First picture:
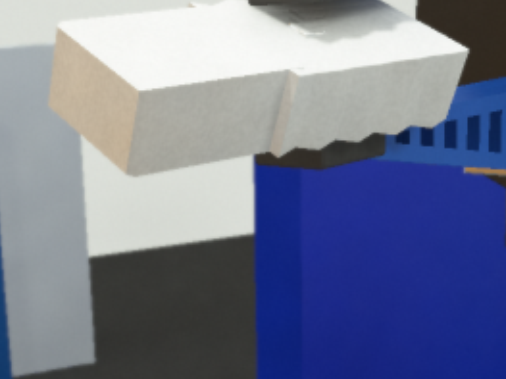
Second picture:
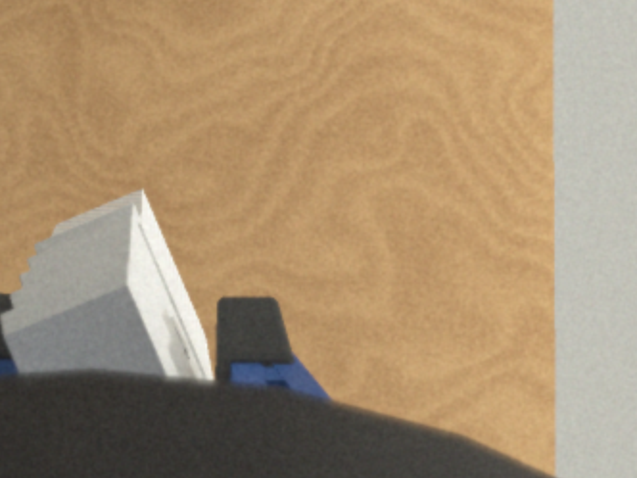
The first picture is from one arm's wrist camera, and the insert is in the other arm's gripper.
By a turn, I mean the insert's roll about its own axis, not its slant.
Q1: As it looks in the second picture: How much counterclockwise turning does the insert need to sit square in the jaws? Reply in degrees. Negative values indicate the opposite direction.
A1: -23.5
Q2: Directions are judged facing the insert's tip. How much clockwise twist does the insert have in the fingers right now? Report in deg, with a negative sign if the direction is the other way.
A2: 23.5
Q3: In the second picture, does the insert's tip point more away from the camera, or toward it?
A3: away
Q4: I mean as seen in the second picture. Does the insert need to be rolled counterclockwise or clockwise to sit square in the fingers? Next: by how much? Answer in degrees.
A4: 23.5° clockwise
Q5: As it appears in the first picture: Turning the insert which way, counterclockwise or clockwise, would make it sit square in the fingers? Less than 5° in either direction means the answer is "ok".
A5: counterclockwise
